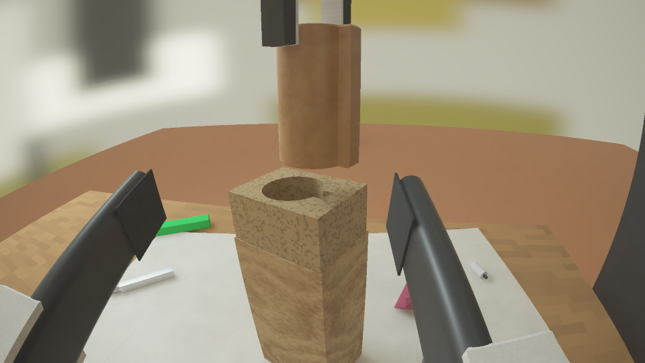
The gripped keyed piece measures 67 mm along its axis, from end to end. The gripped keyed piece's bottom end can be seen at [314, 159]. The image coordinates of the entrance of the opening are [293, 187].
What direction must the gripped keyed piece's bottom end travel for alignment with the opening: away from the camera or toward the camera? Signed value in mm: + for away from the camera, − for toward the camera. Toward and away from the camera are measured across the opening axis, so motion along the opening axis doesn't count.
9.0

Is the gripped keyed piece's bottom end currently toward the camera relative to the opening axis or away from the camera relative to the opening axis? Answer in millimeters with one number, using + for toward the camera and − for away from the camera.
9.0

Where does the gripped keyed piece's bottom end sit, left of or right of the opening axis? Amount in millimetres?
right, 12.5 mm

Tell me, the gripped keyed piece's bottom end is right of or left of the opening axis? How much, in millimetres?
right, 12.5 mm

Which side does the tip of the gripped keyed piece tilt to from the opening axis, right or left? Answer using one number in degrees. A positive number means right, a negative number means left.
-2

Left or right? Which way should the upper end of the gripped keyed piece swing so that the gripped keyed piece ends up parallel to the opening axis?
left
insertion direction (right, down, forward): [0.04, 0.93, 0.36]
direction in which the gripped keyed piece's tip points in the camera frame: [0.00, 0.94, 0.35]
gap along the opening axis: 18.6 mm
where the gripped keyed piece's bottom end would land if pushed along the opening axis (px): [315, 192]
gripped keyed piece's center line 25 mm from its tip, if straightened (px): [311, 111]
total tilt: 2 deg
